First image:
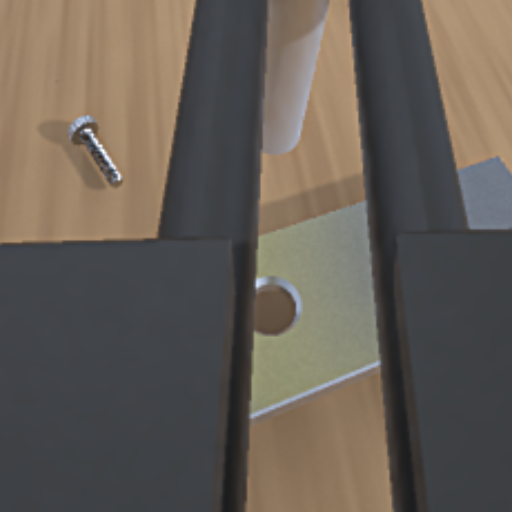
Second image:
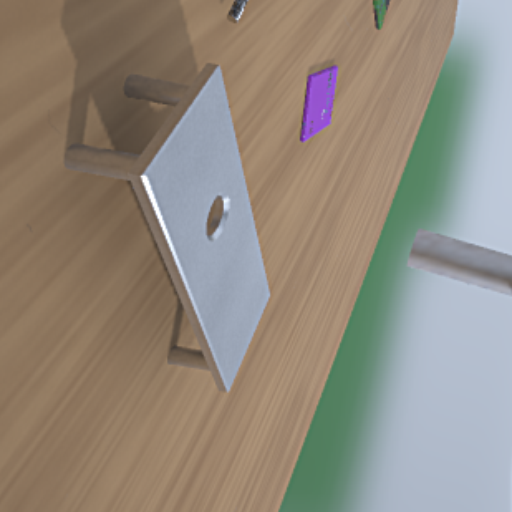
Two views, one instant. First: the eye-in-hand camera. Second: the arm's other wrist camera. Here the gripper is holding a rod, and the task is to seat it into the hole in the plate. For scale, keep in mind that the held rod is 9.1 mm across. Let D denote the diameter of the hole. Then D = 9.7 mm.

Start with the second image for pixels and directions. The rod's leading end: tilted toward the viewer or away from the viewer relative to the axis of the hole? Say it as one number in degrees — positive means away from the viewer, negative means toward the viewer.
-2
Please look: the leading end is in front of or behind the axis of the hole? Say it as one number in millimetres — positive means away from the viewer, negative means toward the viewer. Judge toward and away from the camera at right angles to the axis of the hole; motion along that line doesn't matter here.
-0.8
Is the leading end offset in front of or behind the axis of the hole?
In front
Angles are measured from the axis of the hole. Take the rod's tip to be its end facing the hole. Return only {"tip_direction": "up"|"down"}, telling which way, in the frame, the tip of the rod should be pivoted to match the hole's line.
{"tip_direction": "down"}
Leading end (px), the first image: (271, 130)
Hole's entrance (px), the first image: (270, 305)
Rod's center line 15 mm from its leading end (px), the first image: (285, 63)
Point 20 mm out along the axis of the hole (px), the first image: (274, 234)
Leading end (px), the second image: (413, 246)
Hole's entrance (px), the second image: (218, 216)
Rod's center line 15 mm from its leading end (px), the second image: (474, 264)
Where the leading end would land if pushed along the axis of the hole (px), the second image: (218, 211)
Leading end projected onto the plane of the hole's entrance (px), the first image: (263, 305)
